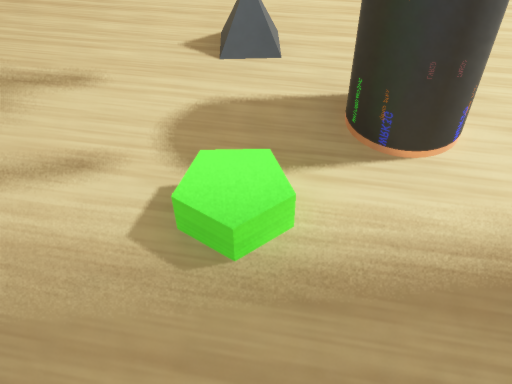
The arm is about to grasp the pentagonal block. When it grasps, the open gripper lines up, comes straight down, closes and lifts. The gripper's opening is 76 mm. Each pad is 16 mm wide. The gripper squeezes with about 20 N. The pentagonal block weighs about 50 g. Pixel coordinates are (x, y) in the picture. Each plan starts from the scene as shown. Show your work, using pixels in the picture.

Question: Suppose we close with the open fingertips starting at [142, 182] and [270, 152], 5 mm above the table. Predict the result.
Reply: Way in: clear.
The fingers overlap it by 18 mm from their tips.
They only catch its edge, so the first finger pushes it aside.
Answer: A finger catches its edge, and pushes it aside.

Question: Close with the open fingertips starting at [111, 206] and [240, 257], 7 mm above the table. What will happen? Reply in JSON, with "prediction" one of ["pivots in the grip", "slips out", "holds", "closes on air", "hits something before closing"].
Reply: Way in: clear.
The fingers overlap it by 16 mm from their tips.
They meet a corner or a slope.
That's too steep for friction to hold.
Answer: {"prediction": "slips out"}

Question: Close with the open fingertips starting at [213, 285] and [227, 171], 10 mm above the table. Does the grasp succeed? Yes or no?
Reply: Way in: a finger hits the pentagonal block at [242, 149].
Answer: No

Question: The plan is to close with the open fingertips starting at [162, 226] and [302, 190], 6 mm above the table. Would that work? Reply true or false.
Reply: Way in: clear.
The fingers overlap it by 17 mm from their tips.
Width at the pads: 56 mm
Once gripped, the pads press on it head-on.
Weight: about 50 g
Center of mass: [235, 198], 3 mm horizontally from the middle of where it's gripped
The pads can hold that.
Answer: true

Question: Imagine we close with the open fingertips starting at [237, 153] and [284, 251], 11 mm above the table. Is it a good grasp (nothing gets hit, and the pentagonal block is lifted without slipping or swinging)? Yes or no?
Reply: Way in: clear.
The fingers overlap it by 12 mm from their tips.
Width at the pads: 50 mm
Once gripped, the pads press on it about 20° from head-on.
Weight: about 50 g
Center of mass: [235, 198], 12 mm horizontally from the middle of where it's gripped
The pads can hold that.
Answer: Yes
